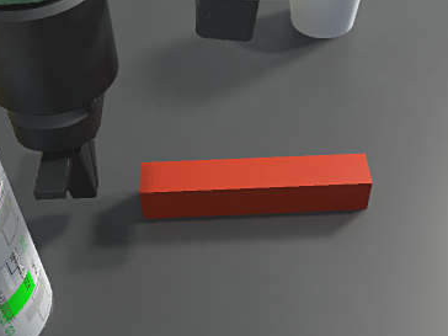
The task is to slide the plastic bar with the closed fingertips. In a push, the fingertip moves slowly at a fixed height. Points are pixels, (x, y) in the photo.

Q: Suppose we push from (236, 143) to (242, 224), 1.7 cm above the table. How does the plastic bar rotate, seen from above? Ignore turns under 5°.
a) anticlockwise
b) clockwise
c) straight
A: a
